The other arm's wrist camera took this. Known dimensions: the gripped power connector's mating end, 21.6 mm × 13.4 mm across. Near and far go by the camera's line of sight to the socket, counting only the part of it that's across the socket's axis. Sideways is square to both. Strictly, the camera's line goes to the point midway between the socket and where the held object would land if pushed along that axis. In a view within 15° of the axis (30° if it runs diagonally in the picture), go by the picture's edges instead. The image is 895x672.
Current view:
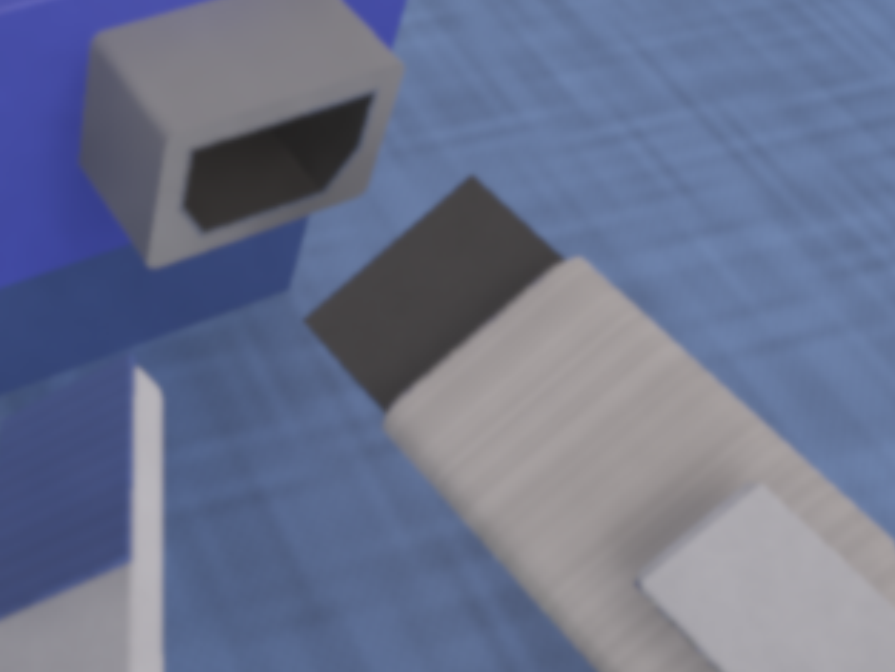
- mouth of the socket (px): [274, 167]
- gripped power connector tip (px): [400, 270]
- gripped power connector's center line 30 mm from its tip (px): [624, 497]
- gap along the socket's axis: 17.2 mm
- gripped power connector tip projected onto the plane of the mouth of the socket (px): [306, 158]

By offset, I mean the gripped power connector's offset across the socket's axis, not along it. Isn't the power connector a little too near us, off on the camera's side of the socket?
No

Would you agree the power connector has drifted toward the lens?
No

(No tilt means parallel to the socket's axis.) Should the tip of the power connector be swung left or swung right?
It should be swung right.

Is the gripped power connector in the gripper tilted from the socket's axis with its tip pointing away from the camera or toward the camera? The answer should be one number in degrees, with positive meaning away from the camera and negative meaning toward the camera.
-3

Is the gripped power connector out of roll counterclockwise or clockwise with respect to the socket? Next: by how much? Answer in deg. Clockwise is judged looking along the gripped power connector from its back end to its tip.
counterclockwise, 32°
